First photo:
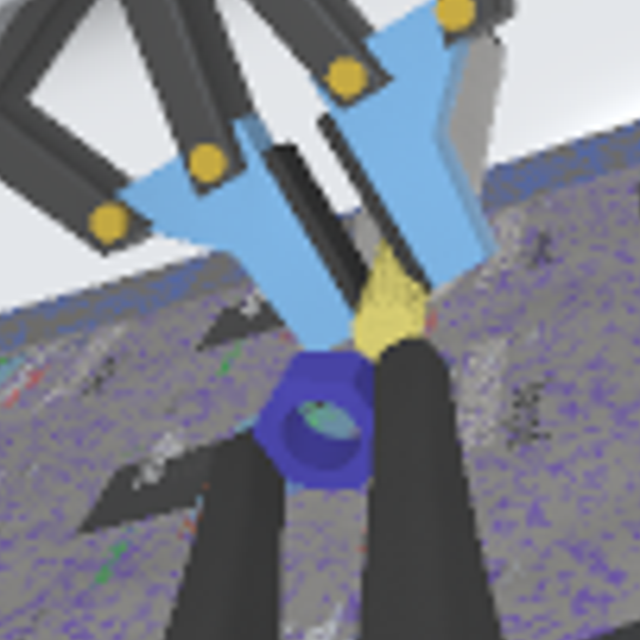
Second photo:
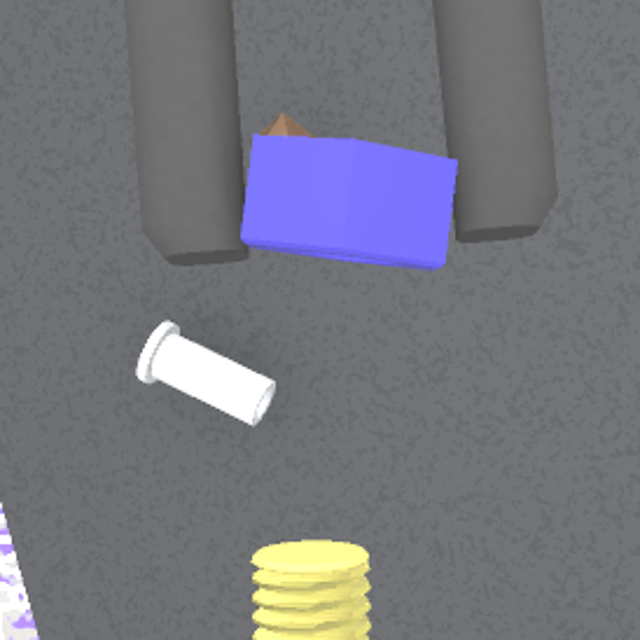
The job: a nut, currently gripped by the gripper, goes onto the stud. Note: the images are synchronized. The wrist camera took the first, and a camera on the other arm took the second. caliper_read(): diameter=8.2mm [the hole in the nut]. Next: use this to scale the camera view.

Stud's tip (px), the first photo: x=385, y=334
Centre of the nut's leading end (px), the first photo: x=337, y=404
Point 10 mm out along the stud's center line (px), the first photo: x=375, y=368
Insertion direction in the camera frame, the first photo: [0.16, -0.16, 0.97]
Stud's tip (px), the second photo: x=310, y=552
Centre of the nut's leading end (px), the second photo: x=342, y=257
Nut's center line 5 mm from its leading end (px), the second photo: x=352, y=181
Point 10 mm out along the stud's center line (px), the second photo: x=307, y=400
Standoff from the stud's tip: 19 mm
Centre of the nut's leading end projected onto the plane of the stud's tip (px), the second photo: x=348, y=556
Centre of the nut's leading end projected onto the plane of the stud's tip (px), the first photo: x=359, y=333
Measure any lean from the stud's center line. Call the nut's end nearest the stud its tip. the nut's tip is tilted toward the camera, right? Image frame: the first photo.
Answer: yes
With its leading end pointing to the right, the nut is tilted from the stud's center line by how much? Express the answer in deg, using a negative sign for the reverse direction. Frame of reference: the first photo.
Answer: 5
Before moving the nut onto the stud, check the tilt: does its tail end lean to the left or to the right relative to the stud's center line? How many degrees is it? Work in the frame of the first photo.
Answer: Left, 5°
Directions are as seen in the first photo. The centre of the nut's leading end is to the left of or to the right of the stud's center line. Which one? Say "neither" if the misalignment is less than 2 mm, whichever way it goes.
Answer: Left
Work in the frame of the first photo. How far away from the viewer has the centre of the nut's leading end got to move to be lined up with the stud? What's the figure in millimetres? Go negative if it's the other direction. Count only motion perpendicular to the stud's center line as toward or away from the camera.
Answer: -1
